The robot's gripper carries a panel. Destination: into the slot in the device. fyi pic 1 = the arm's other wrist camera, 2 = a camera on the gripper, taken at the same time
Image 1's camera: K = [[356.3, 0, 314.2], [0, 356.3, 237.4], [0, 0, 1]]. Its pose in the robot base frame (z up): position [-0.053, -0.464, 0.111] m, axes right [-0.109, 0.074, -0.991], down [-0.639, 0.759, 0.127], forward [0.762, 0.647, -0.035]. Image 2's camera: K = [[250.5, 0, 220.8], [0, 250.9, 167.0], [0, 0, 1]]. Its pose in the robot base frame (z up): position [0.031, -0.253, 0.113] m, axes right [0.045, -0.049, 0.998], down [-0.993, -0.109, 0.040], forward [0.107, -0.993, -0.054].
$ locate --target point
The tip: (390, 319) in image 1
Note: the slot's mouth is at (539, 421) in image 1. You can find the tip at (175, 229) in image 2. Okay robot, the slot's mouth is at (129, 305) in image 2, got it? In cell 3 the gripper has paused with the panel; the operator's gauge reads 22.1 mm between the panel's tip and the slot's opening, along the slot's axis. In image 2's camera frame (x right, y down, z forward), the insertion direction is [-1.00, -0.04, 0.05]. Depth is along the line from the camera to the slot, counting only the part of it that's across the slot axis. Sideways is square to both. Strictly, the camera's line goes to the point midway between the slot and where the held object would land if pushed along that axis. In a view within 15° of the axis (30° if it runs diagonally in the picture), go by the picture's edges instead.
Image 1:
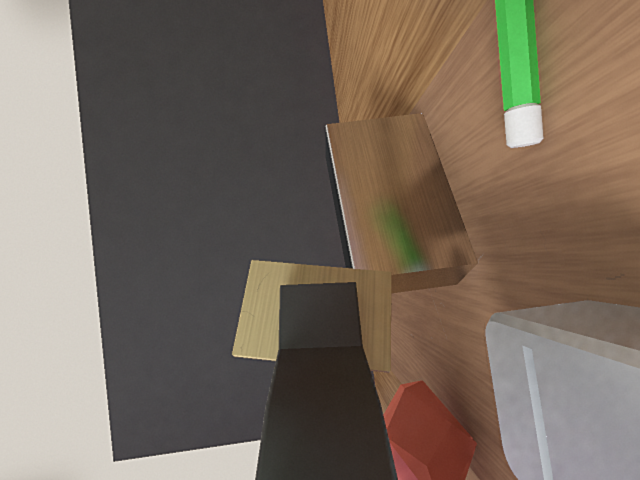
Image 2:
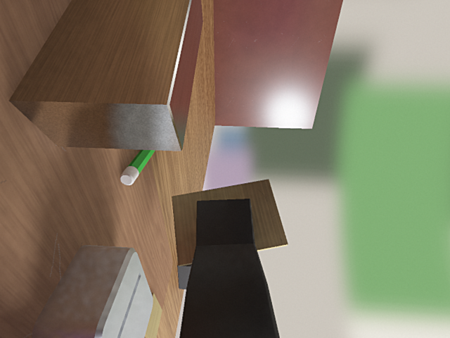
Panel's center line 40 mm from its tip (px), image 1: (267, 308)
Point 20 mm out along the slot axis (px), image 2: (170, 308)

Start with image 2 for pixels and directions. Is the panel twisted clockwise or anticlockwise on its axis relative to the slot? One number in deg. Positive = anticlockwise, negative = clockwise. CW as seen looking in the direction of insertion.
25

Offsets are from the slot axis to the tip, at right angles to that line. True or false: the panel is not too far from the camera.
True
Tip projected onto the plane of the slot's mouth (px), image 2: (127, 226)
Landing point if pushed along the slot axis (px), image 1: (458, 310)
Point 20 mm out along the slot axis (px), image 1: (450, 434)

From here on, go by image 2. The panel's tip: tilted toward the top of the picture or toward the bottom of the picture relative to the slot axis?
Down

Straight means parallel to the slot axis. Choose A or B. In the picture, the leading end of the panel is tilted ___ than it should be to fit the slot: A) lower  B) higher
A
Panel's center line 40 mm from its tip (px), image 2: (260, 213)
